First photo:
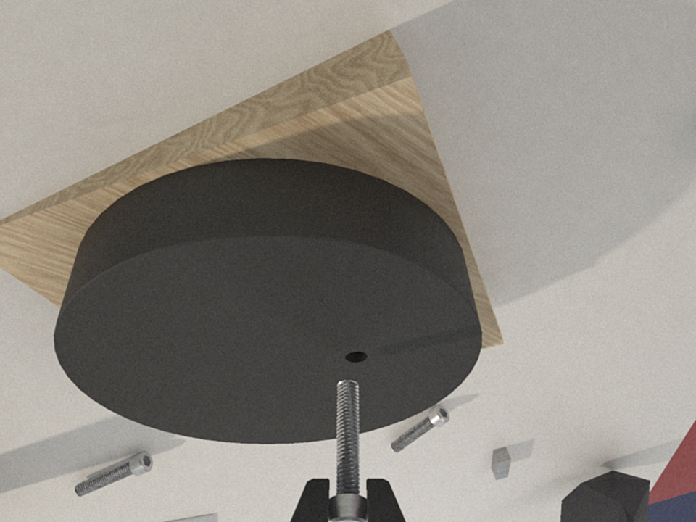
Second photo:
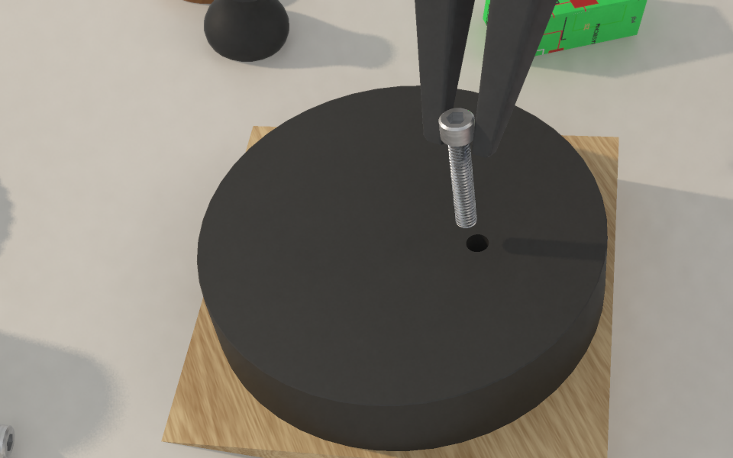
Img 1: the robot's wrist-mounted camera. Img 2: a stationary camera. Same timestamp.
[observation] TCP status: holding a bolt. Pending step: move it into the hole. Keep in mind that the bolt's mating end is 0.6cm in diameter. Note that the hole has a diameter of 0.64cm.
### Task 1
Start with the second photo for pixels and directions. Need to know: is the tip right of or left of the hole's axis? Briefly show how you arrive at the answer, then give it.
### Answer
Tip at (466, 221), hole at (477, 243)
Gap along the axis ≈ 8.3 mm
Pushed straight in, it lands at (468, 240)
Its miss has a component of 9.2 px left
Scale that way ≈ 3.55 px/mm
Offset = 9.2 / 3.55 = 2.6 mm
Final answer: left

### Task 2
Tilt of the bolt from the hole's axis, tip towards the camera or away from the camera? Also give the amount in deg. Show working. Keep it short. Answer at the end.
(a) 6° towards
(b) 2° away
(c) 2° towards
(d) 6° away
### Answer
Tip at (466, 221)
30 mm back along its center line: (458, 139)
If it were straight, that would be at (459, 147)
The difference has a component of 8.7 px away from the camera
At about 2.79 px/mm, that's 8.7 / 2.79 = 3.1 mm
Its rear end leans asin(3.1 / 30) = 6° that way, so its tip points towards the camera
Final answer: a

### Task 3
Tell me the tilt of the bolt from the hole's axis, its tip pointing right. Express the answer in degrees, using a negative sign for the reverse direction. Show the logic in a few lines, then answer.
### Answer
Tip at (466, 221)
30 mm back along its center line: (458, 139)
If it were straight, that would be at (459, 147)
The difference has a component of 0.8 px left
At about 3.85 px/mm, that's 0.8 / 3.85 = 0.2 mm
Its rear end leans asin(0.2 / 30) = 0° that way
Final answer: 0

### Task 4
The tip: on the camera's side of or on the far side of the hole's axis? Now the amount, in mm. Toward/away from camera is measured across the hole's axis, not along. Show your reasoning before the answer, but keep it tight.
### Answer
The second photo: tip at (466, 221), hole at (477, 243)
The first photo: tip at (348, 384), hole at (356, 357)
Let g be the gap along the axis, d the offset away from the second photo's camera, and s the offset to the right in the second photo
s ≈ -2.6 mm
In the second photo it looks 6.3 mm out along the axis: 0.63 g + 0.78 d = 6.3
In the first photo it looks 7.3 mm out along the axis: 0.88 g - 0.42 d - 0.22 s = 7.3
Solving: g = 8.3 mm, d = 1.4 mm
Final answer: 1.4 mm to the far side
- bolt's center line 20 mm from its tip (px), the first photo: (348, 454)
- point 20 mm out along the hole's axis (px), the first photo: (361, 424)
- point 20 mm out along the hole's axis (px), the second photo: (473, 196)
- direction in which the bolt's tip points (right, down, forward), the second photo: [0.12, 0.71, 0.69]
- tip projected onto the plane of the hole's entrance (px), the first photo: (346, 357)
